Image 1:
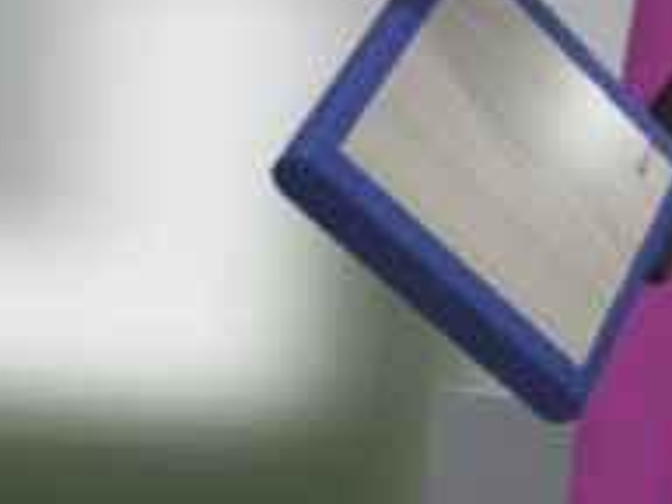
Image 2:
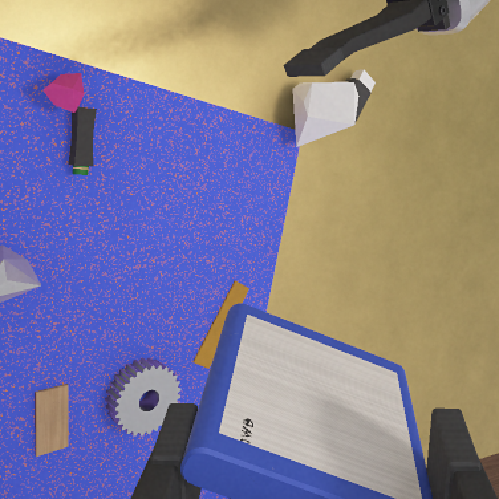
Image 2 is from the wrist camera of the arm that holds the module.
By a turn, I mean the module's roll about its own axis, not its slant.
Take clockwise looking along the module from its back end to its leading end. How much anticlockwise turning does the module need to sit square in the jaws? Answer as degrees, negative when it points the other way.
22
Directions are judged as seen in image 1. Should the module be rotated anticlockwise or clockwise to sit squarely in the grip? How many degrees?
22 deg clockwise
